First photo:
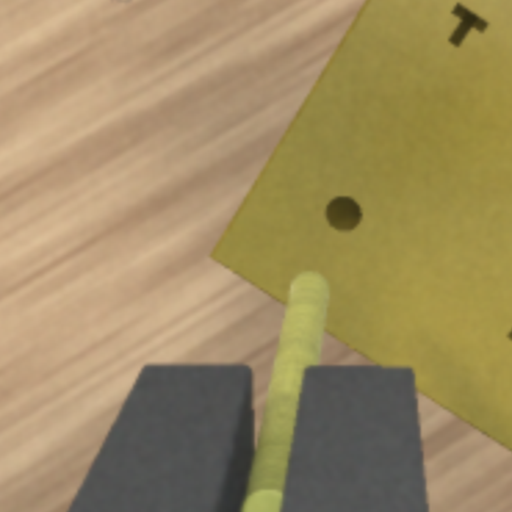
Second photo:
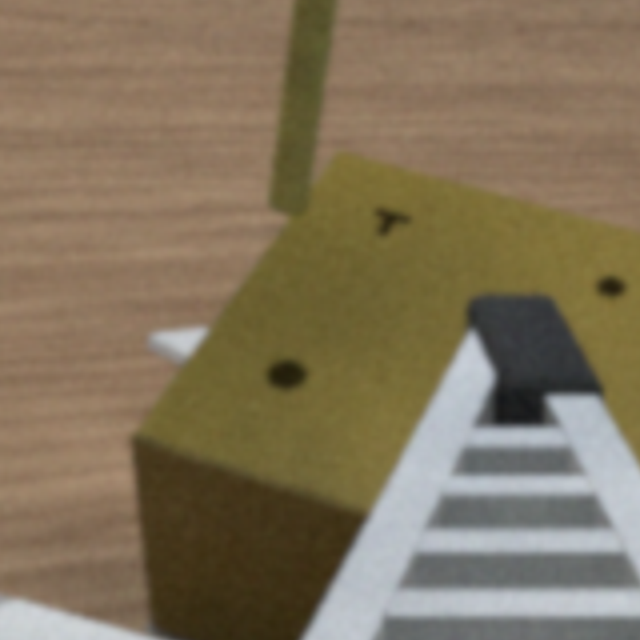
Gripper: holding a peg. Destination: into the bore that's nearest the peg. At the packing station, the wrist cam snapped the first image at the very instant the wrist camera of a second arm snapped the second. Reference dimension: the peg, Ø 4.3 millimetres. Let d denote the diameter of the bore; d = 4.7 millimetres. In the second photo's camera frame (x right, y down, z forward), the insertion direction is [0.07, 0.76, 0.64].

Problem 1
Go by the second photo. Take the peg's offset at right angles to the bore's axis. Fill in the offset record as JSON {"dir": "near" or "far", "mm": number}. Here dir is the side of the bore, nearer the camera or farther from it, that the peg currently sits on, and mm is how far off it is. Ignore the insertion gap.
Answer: {"dir": "near", "mm": 1.1}
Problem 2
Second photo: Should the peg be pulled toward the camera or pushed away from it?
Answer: pushed
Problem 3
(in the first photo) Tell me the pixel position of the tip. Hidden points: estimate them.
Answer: (310, 289)
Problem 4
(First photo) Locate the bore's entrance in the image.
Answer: (343, 213)
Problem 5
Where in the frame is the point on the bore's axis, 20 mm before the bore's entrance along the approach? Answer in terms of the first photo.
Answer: (312, 262)
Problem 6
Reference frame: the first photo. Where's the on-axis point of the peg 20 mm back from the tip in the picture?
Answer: (296, 361)
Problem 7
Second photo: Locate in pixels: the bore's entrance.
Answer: (286, 374)
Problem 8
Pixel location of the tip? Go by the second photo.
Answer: (287, 203)
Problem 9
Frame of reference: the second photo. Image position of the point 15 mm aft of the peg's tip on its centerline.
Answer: (303, 92)
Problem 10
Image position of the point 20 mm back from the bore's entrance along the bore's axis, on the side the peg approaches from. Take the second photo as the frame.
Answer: (279, 240)
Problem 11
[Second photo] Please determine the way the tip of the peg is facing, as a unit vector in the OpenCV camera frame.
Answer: [-0.07, 0.75, 0.66]
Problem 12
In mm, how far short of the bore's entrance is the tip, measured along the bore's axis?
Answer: 26.1 mm
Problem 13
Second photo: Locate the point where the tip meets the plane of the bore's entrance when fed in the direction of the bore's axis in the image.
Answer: (296, 381)
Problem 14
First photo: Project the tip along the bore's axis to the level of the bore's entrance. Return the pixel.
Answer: (351, 223)
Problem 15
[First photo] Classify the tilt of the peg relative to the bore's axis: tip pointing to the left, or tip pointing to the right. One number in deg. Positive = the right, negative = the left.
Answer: -7.7
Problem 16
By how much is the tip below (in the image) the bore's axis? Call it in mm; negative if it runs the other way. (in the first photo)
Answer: +1.2
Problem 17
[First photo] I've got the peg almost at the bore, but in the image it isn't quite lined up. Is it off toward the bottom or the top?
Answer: bottom
